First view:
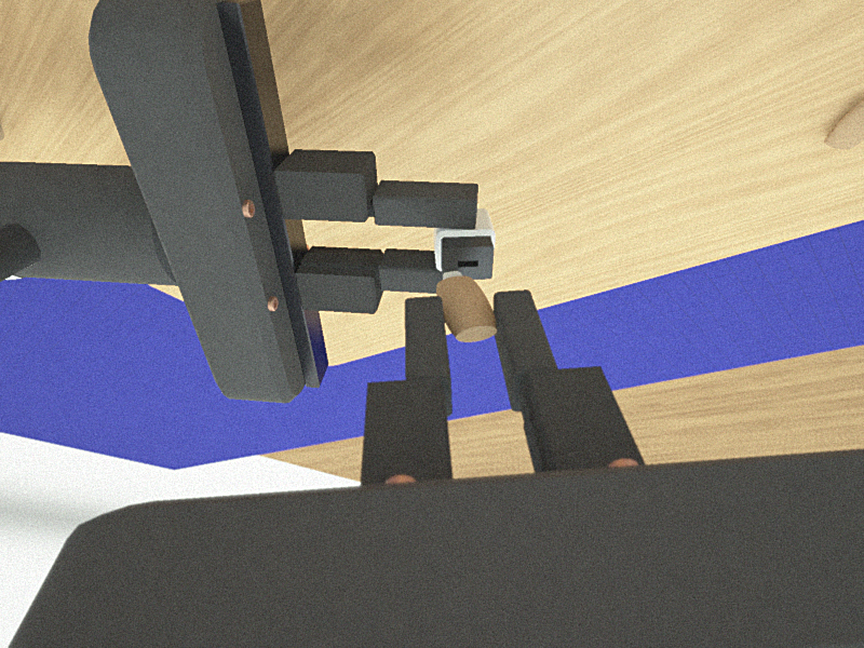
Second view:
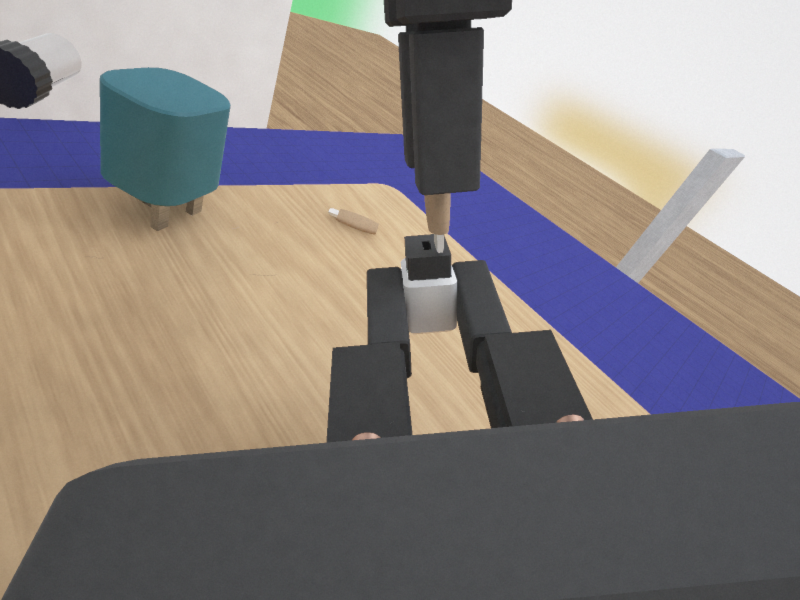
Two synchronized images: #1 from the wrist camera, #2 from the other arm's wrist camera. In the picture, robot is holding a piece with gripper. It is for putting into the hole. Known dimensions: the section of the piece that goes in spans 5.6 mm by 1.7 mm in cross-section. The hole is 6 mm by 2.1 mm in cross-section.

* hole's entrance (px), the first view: [467, 264]
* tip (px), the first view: [450, 273]
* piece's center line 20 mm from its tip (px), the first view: [466, 311]
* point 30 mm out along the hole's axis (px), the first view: [480, 325]
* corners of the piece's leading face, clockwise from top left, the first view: [444, 272], [456, 270], [456, 274], [444, 275]
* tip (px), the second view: [439, 250]
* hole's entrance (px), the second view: [426, 245]
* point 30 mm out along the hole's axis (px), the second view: [422, 132]
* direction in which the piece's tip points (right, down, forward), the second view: [0.07, 0.93, 0.37]
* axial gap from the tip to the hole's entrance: 0.4 mm
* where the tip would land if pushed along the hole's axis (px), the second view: [439, 252]
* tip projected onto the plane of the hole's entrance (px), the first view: [450, 272]
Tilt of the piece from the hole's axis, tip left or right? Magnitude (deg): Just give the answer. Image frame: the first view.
8° left
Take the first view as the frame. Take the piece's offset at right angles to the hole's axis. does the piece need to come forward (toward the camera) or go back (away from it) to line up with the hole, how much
forward, 1.9 mm
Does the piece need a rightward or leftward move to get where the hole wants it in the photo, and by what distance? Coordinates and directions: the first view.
Rightward, 5.7 mm
